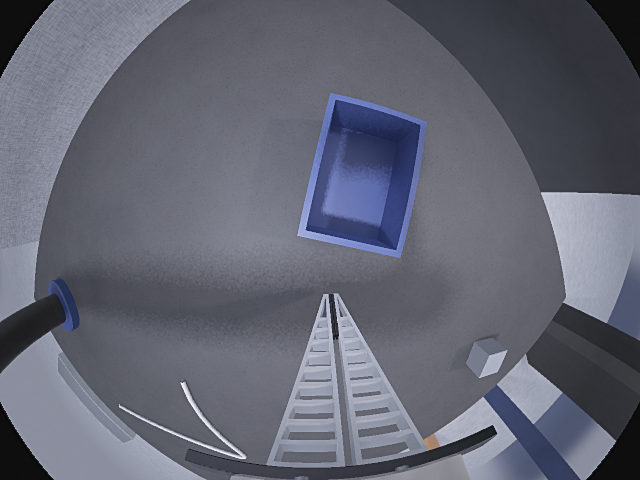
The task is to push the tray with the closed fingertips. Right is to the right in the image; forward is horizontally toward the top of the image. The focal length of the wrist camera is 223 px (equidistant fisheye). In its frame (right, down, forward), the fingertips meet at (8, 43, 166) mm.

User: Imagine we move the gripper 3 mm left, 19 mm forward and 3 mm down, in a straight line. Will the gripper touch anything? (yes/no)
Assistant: no

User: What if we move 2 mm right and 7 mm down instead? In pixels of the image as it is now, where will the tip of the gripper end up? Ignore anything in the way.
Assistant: (332, 293)

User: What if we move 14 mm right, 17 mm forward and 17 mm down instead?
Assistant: (347, 269)

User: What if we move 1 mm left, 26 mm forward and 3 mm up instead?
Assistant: (330, 265)

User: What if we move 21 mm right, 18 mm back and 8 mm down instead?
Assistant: (354, 312)
